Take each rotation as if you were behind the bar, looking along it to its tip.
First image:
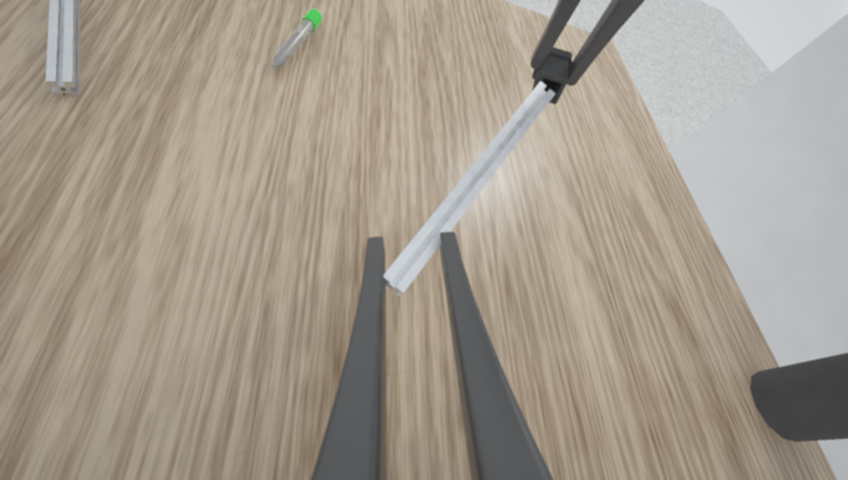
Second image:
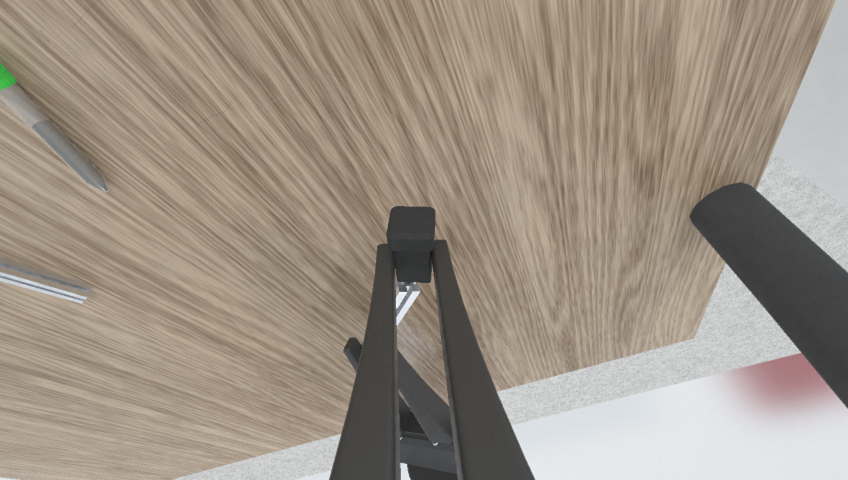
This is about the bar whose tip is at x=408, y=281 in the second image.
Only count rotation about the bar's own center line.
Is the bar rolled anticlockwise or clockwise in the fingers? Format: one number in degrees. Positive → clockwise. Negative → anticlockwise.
20
